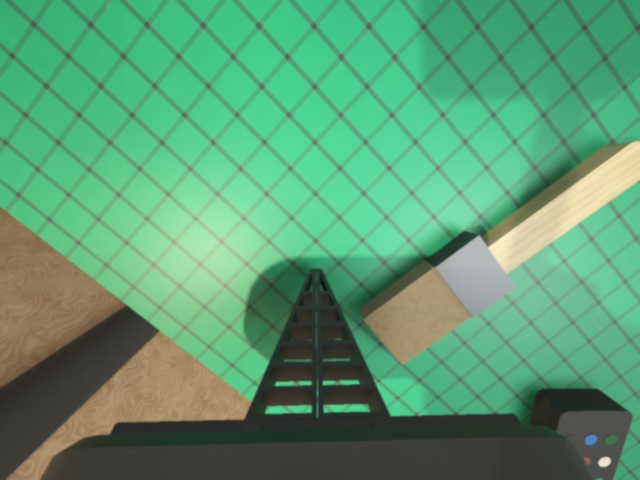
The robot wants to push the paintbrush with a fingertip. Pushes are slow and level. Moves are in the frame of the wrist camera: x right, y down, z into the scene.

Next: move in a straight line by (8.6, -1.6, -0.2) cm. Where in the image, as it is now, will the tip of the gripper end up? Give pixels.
(482, 243)

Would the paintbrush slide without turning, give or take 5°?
Yes

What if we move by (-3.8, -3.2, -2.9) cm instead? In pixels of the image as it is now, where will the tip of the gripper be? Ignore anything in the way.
(222, 204)
